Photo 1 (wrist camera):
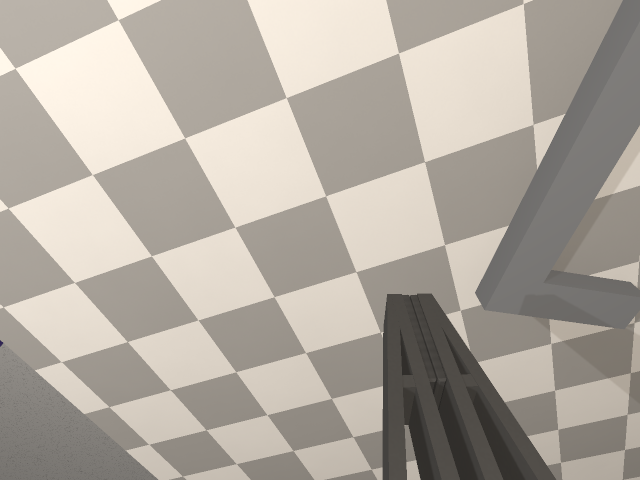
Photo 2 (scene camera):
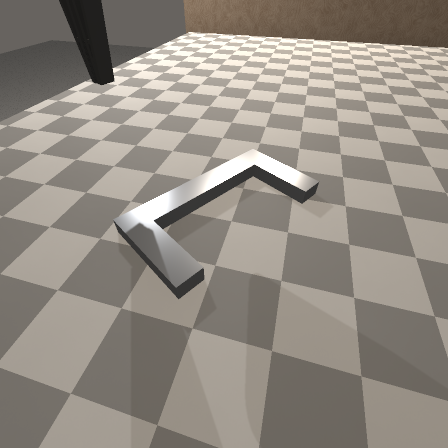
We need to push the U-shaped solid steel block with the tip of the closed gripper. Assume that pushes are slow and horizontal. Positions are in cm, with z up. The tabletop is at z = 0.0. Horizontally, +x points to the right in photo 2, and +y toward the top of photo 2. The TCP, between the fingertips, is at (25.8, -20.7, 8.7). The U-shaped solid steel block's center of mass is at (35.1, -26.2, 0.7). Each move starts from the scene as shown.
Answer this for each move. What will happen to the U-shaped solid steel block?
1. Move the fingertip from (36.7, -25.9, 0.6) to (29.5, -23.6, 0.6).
It slides, and turns counterclockwise by about 20° (seen from above).
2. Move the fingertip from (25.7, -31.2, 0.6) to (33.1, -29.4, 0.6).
It slides, and turns counterclockwise by about 10° (seen from above).
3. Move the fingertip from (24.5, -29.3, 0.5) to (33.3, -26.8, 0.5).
It slides, and turns counterclockwise by about 15° (seen from above).
